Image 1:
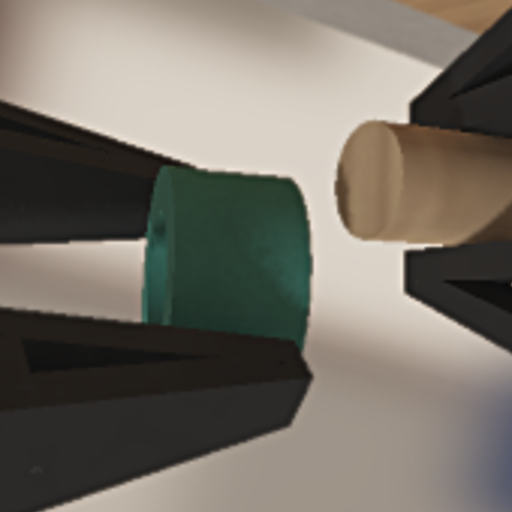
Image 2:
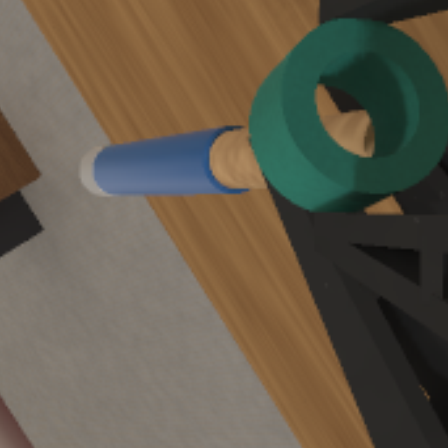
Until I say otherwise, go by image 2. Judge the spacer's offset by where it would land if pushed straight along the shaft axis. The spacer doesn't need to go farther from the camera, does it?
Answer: Yes, it does.
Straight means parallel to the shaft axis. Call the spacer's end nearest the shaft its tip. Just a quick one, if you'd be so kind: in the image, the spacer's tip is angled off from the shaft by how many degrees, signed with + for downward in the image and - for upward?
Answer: +14°
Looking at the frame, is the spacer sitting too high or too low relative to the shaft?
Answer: Too high
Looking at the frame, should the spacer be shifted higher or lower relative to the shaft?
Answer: Lower
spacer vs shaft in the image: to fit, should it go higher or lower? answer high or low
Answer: low
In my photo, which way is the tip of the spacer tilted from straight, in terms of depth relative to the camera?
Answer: Away from the camera
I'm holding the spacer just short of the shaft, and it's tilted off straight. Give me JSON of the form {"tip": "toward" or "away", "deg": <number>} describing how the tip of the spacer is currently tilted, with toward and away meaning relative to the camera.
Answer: {"tip": "away", "deg": 7}
